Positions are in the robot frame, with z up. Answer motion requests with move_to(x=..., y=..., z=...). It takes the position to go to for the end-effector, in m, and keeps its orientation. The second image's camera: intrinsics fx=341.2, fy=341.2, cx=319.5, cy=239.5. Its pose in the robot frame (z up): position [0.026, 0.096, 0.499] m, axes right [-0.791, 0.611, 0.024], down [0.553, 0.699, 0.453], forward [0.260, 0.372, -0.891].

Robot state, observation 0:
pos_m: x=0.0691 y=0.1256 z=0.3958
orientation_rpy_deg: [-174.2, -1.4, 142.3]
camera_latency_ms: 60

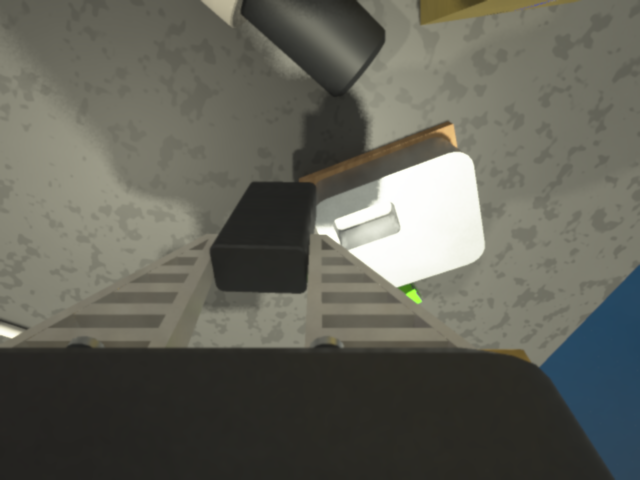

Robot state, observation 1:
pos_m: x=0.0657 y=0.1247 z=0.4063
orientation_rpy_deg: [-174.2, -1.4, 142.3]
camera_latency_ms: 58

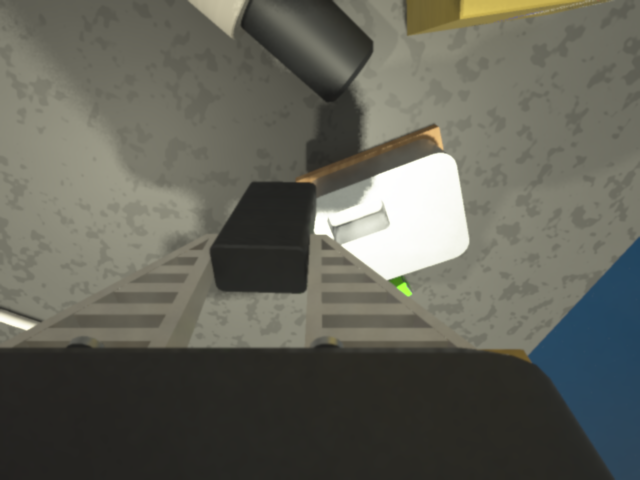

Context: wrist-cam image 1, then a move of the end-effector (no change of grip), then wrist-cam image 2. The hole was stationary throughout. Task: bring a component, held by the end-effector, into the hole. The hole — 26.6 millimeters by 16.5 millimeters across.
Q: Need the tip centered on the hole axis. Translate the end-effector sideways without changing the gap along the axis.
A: move_to(x=0.0506, y=0.1580, z=0.4039)
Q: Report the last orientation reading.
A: [-174.2, -1.4, 142.3]
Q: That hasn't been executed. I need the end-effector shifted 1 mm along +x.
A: move_to(x=0.0667, y=0.1247, z=0.4063)
